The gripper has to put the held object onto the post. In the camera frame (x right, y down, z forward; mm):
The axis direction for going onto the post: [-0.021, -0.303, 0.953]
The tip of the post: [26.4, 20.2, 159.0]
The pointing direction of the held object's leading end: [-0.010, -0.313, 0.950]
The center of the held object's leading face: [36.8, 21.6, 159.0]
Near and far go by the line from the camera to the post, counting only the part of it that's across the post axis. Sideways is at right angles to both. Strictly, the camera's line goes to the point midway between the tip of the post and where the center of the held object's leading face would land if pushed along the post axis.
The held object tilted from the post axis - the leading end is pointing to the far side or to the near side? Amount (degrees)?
0 degrees
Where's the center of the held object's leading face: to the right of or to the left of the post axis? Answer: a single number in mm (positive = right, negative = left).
8.6
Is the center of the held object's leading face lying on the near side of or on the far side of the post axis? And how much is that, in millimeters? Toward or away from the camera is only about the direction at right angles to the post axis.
5.9 mm to the far side
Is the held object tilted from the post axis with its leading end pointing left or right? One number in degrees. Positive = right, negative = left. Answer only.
1
